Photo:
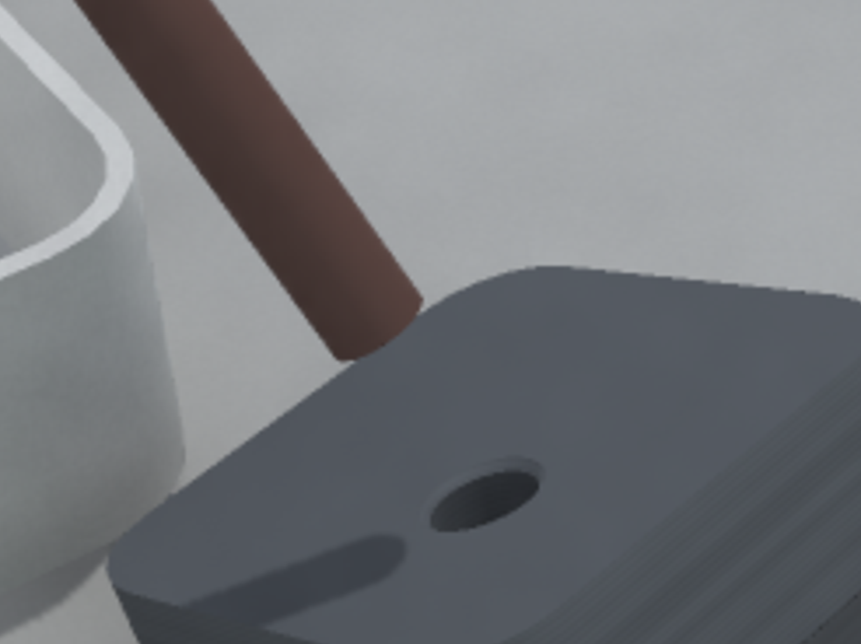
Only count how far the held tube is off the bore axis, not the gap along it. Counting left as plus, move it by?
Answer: -2.6 mm

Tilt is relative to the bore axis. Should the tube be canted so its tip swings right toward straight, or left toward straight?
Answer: Left

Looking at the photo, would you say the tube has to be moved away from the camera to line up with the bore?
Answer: Yes

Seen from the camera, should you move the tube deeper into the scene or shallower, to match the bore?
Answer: Deeper

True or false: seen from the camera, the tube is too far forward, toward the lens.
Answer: True
